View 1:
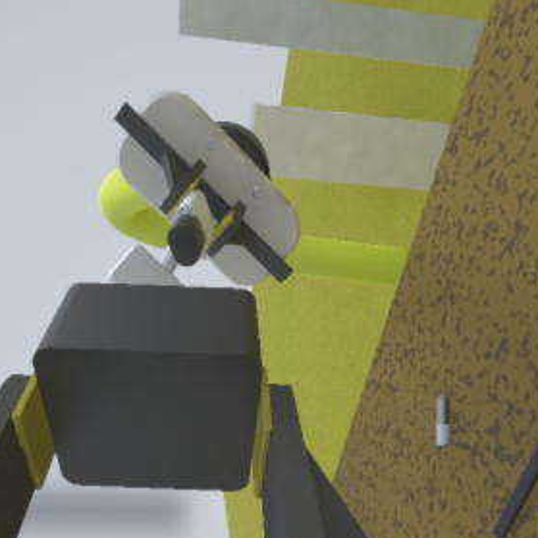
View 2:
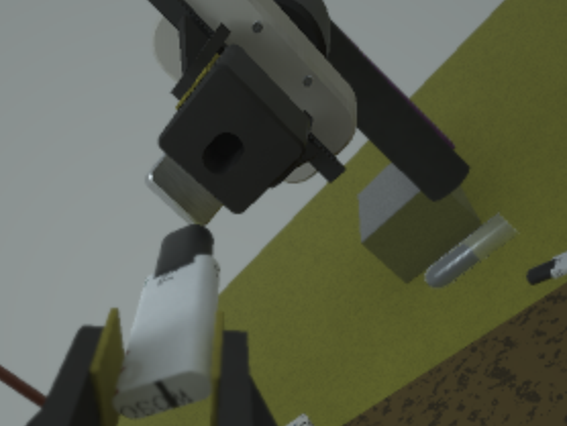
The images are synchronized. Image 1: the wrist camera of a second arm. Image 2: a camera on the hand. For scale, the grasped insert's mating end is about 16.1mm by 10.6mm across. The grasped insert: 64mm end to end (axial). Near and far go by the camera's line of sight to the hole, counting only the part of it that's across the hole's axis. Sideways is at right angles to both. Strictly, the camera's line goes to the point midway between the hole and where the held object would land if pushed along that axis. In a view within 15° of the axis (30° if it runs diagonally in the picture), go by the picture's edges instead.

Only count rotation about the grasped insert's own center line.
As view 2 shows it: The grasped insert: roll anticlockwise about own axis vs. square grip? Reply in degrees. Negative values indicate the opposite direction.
+26
